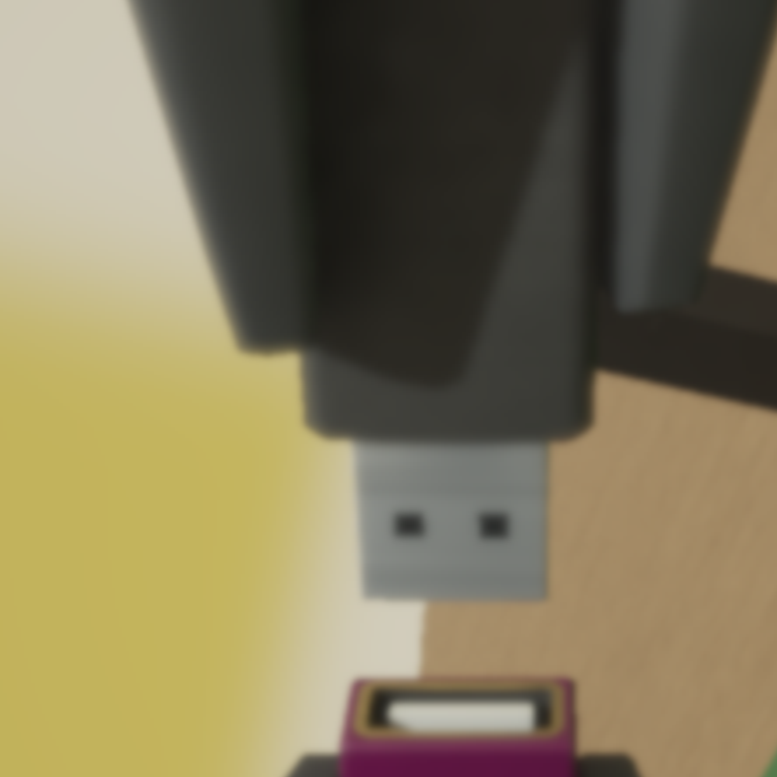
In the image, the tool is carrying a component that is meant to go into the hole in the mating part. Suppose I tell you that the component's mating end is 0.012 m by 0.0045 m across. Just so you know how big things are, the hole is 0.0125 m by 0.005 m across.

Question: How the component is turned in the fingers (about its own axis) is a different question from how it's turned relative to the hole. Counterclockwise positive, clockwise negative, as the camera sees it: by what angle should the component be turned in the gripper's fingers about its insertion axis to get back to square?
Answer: 17°
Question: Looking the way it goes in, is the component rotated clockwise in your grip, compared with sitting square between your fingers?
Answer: Yes
